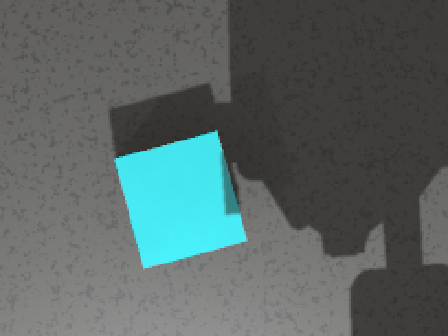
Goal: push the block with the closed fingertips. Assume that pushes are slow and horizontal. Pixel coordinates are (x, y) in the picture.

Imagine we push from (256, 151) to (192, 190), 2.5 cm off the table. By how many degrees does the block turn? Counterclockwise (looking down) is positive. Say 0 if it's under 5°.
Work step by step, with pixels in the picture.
In the picture, it goes mostly left.
The center of mass is at (179, 198).
The push's line passes through the center of mass.
Pushing left, through the center of mass, slides it with almost no turn.
Answer: 0
